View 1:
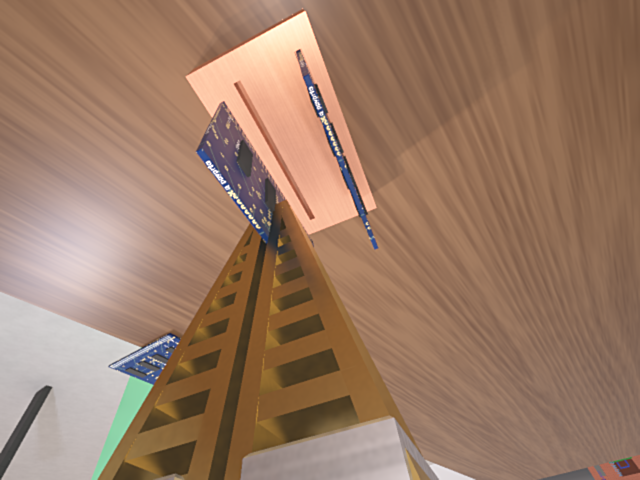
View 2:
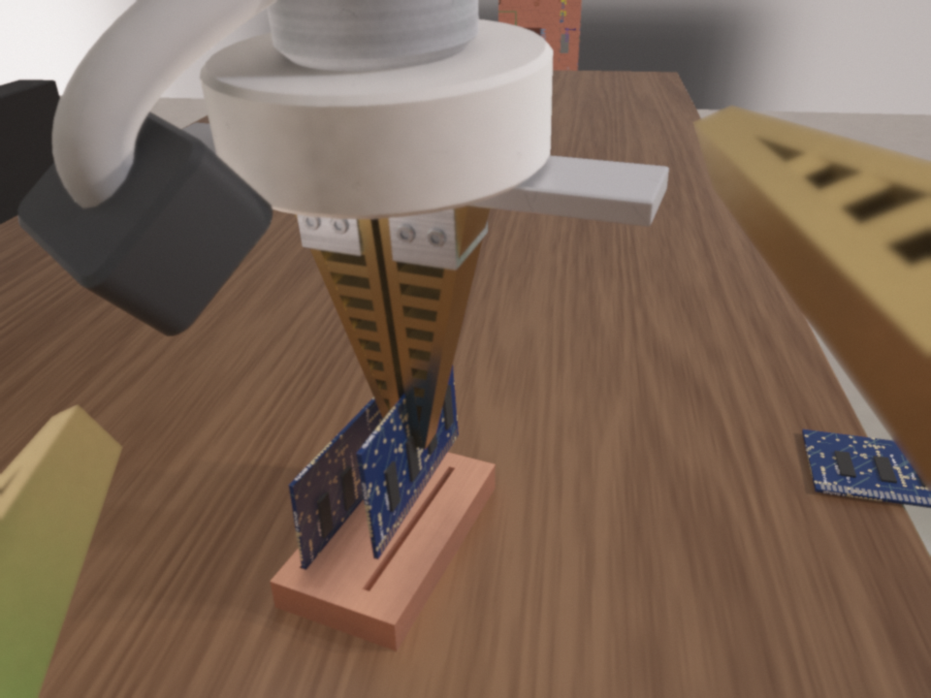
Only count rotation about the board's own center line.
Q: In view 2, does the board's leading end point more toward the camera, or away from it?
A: Away
